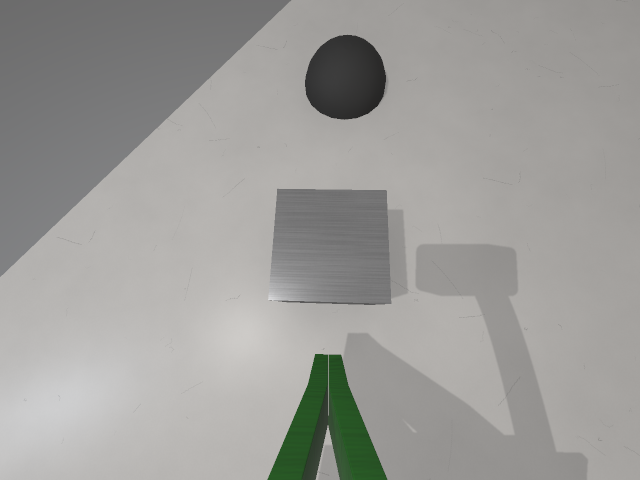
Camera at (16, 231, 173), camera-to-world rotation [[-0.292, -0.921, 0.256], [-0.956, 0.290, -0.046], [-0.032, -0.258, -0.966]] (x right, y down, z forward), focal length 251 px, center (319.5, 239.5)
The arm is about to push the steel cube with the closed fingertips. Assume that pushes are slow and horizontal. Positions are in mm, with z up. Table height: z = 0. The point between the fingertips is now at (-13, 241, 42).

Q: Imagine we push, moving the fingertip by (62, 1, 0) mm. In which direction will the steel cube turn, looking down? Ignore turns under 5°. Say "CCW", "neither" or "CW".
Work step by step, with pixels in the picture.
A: The push goes from (328, 373) to (291, 252).
In the picture, it goes mostly up.
The center of mass is at (330, 254). Projected to the push's height, it's at (330, 248).
The push's line passes left of the center of mass.
Pushing up, left of the center of mass, turns it clockwise.
Answer: CW

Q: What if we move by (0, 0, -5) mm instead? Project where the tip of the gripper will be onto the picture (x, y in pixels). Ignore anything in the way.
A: (328, 371)
